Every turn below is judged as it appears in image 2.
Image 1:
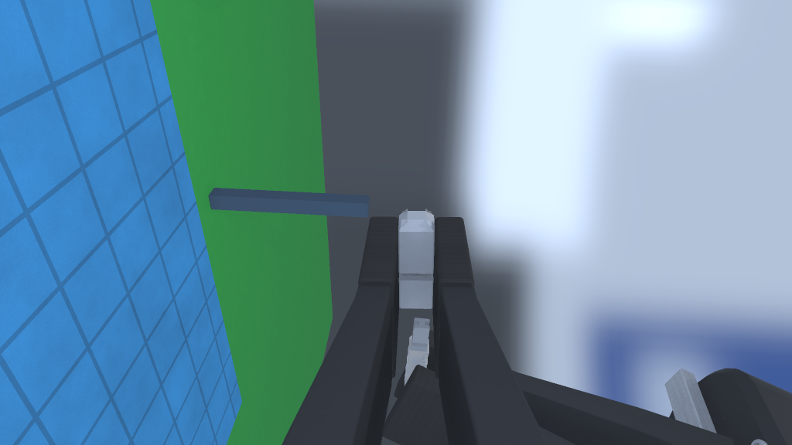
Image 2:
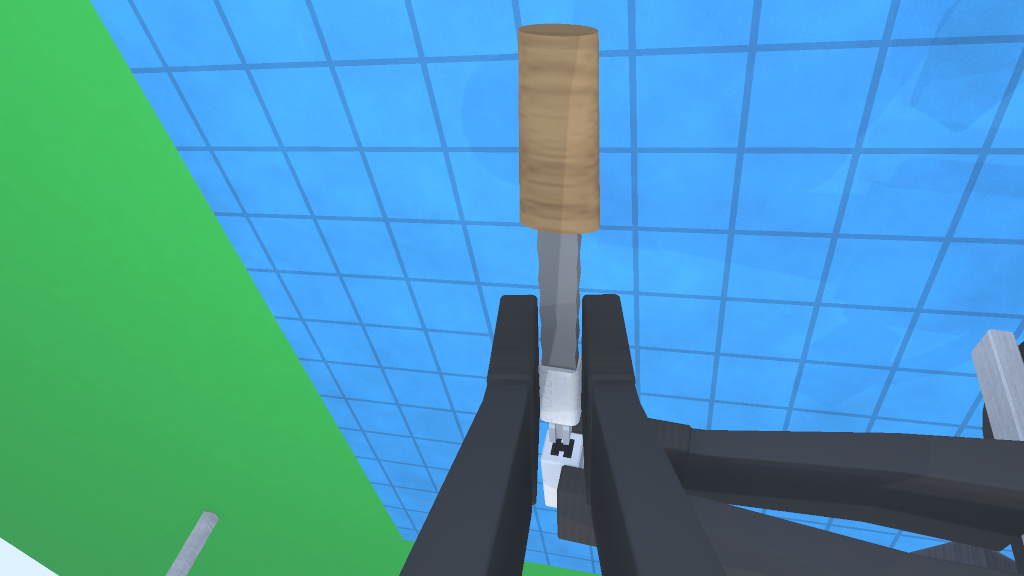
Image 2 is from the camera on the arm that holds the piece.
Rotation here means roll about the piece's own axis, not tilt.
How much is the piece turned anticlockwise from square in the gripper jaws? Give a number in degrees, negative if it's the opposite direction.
-11
